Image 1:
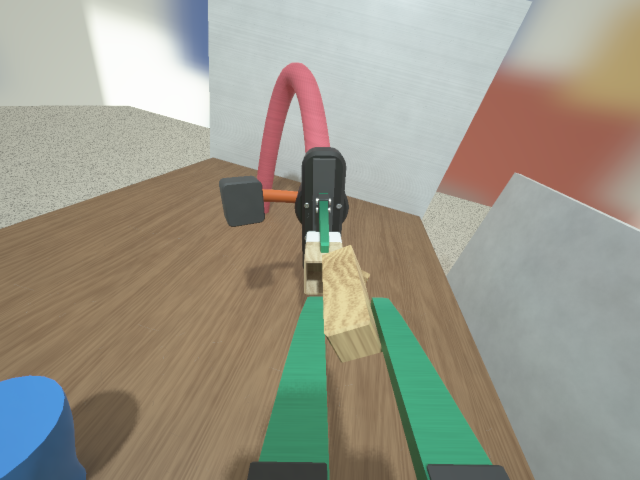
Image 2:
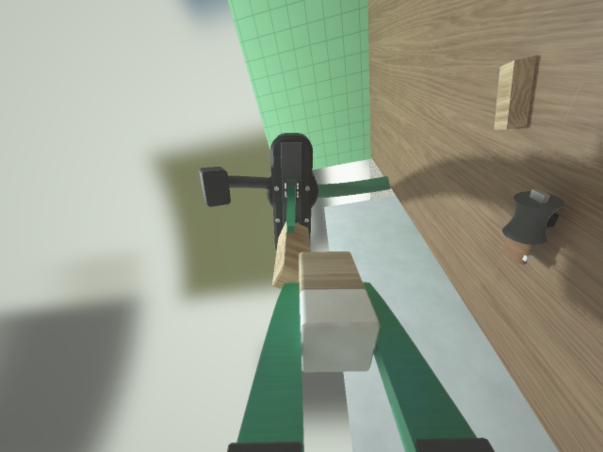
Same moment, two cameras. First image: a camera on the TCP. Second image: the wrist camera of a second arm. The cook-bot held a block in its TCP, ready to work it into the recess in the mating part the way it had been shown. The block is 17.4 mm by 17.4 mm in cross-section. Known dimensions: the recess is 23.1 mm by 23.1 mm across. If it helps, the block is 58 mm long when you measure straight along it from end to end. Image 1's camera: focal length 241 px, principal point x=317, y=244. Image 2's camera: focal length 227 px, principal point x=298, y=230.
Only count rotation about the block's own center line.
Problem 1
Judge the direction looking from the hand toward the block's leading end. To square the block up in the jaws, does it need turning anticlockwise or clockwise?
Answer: Clockwise

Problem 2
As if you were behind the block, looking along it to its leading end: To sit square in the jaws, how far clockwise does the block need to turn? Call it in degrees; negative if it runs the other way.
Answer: 24.2

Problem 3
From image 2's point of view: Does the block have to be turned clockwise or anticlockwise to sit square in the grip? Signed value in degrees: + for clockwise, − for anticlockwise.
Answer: -24.2
